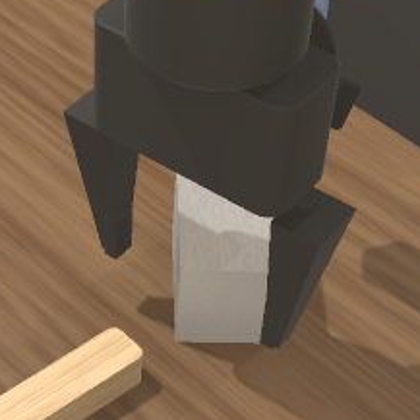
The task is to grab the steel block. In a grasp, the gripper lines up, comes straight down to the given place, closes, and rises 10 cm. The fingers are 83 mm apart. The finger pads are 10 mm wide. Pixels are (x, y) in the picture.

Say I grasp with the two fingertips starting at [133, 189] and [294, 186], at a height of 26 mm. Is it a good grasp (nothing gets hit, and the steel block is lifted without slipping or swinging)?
No
